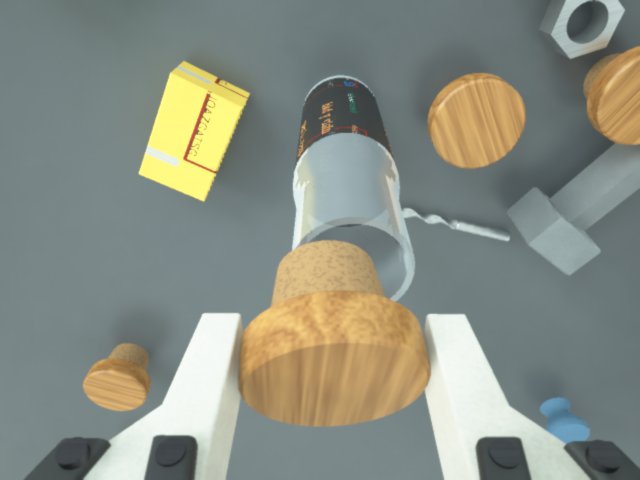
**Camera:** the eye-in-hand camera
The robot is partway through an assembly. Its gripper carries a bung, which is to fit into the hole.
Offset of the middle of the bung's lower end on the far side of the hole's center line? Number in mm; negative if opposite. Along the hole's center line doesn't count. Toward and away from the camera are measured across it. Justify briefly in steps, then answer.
Leading end at (325, 273), hole at (352, 270)
Gap along the axis ≈ 4.2 mm
Pushed straight in, it lands at (325, 263)
Its miss has a component of 7.7 px closer to the camera
Scale that way ≈ 3.01 px/mm
Offset = 7.7 / 3.01 = 2.6 mm
=> -2.6
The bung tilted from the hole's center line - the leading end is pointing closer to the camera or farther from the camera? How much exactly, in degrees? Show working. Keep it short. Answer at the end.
Leading end at (325, 273)
30 mm back along its center line: (335, 383)
If it were straight, that would be at (325, 364)
The difference has a component of 22.7 px farther from the camera
At about 3.25 px/mm, that's 22.7 / 3.25 = 7.0 mm
Its back end leans asin(7.0 / 30) = 13° that way, so its leading end points closer to the camera
=> closer, 13 degrees
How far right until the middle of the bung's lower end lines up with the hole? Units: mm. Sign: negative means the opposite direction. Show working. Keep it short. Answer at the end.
Leading end at (325, 273), hole at (352, 270)
Gap along the axis ≈ 4.2 mm
Pushed straight in, it lands at (325, 263)
Its miss has a component of 26.6 px left
Scale that way ≈ 3.77 px/mm
Offset = 26.6 / 3.77 = 7.1 mm
=> 7.1
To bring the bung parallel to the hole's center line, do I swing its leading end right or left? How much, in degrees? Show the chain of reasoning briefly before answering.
Leading end at (325, 273)
30 mm back along its center line: (335, 383)
If it were straight, that would be at (325, 364)
The difference has a component of 8.1 px right
At about 4.83 px/mm, that's 8.1 / 4.83 = 1.7 mm
Its back end leans asin(1.7 / 30) = 3° that way, so its leading end points left
=> right, 3 degrees
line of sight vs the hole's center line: 38 degrees
